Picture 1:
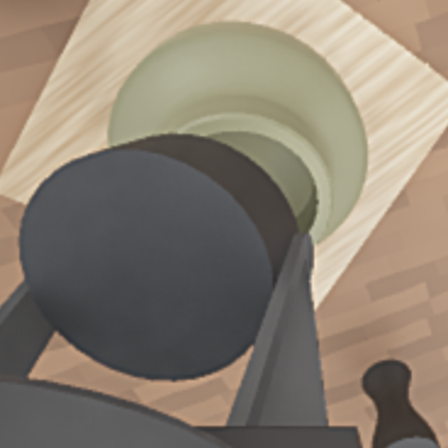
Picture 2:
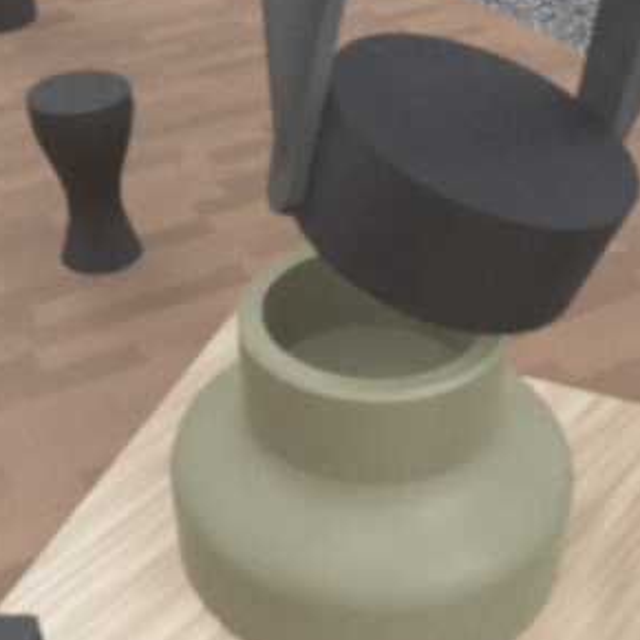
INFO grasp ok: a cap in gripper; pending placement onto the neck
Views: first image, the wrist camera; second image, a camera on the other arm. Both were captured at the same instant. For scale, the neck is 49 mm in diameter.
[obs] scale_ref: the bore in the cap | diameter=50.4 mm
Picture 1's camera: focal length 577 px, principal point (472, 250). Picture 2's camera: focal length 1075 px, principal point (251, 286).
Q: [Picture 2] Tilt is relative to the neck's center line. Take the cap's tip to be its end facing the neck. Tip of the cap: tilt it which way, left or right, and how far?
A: 19° to the right
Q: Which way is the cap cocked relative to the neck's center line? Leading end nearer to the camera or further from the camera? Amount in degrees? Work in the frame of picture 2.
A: Further, 3°
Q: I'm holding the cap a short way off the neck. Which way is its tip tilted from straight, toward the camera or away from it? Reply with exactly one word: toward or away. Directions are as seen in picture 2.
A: away
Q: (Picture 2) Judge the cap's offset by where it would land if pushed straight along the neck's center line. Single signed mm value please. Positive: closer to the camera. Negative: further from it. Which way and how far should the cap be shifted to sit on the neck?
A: 7.7
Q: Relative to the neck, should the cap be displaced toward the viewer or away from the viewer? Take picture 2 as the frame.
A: Toward the viewer
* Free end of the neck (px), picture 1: (243, 201)
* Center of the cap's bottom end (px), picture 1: (194, 240)
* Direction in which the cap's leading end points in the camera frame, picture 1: [0.00, -0.34, 0.94]
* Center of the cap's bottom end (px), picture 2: (432, 226)
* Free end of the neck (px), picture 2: (372, 307)
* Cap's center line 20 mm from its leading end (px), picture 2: (478, 134)
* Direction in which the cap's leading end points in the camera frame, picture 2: [-0.28, 0.73, 0.63]
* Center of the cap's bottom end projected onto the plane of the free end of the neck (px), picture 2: (428, 285)
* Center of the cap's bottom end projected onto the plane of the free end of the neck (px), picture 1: (199, 219)
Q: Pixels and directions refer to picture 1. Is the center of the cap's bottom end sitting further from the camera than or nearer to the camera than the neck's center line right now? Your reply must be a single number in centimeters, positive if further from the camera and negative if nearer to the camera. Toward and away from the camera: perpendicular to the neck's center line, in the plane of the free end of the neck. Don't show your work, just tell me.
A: 0.73
